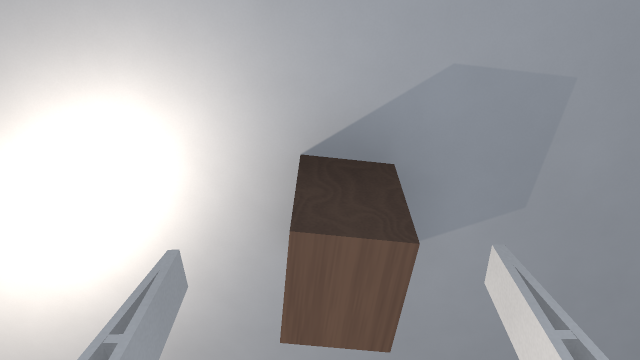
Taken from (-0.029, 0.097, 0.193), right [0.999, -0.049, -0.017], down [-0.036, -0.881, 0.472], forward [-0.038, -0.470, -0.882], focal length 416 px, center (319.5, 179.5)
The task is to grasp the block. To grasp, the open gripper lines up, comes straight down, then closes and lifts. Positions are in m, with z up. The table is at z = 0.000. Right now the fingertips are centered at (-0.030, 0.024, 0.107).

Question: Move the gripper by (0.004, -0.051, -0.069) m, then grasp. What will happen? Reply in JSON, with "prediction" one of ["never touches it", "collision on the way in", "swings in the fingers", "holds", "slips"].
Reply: {"prediction": "holds"}
